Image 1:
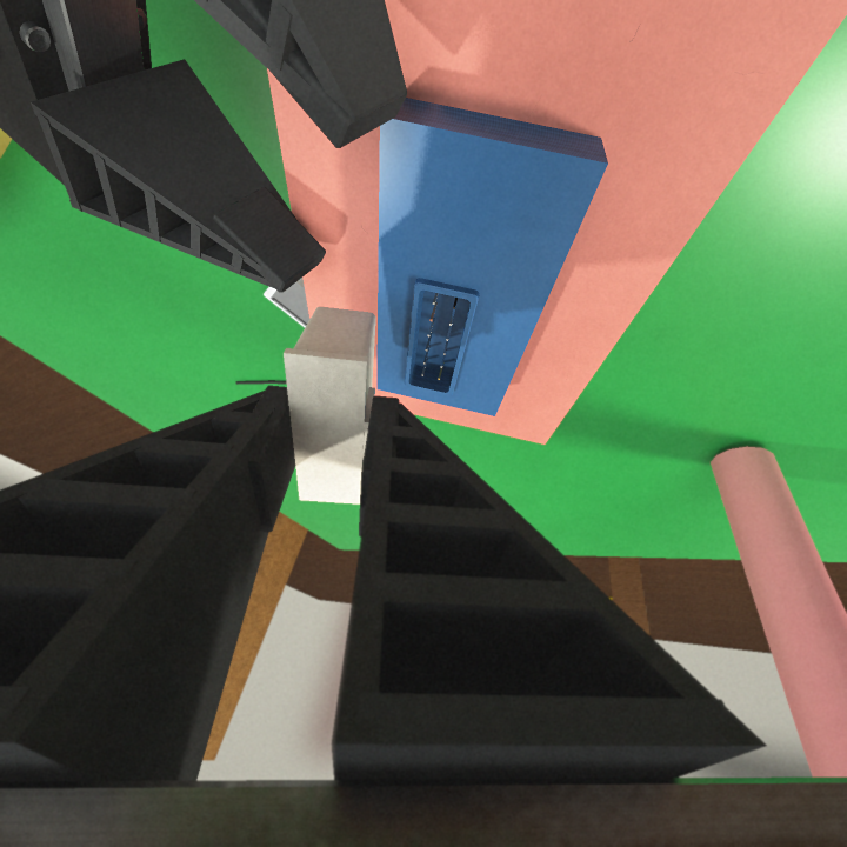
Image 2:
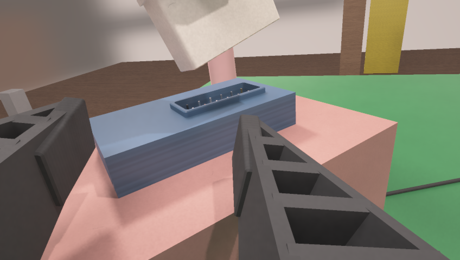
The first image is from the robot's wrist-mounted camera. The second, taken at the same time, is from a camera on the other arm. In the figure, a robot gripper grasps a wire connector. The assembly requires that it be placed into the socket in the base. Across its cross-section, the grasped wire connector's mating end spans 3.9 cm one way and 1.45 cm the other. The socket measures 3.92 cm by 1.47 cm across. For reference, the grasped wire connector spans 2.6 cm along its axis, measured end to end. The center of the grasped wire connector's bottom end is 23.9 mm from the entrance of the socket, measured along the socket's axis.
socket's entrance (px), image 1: (435, 348)
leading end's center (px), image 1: (345, 378)
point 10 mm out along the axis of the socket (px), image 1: (429, 370)
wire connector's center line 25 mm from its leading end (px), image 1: (329, 438)
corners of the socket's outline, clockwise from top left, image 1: (419, 289), (471, 300), (448, 393), (408, 384)
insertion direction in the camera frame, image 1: [0.20, -0.78, 0.59]
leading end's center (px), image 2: (231, 44)
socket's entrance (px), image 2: (218, 94)
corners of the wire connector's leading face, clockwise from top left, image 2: (179, 72), (258, 25), (281, 17), (195, 69)
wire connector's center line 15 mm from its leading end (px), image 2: (211, 3)
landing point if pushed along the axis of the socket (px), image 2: (237, 107)
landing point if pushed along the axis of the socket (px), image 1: (370, 324)
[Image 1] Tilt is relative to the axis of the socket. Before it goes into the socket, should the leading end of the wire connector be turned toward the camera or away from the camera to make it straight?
toward
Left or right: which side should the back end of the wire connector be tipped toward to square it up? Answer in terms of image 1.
Left
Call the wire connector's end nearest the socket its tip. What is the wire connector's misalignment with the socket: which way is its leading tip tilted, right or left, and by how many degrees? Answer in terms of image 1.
Left, 7 degrees
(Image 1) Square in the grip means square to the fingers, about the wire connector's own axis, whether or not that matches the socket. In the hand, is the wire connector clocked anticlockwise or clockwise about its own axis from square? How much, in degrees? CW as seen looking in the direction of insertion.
0°
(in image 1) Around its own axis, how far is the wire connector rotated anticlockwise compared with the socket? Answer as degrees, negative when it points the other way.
0
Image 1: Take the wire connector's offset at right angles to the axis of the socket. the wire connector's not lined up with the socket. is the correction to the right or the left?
to the right
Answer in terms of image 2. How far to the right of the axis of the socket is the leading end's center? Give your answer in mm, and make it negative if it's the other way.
7.5
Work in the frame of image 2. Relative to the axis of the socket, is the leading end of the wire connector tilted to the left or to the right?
right
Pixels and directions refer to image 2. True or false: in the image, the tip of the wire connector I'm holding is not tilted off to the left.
True
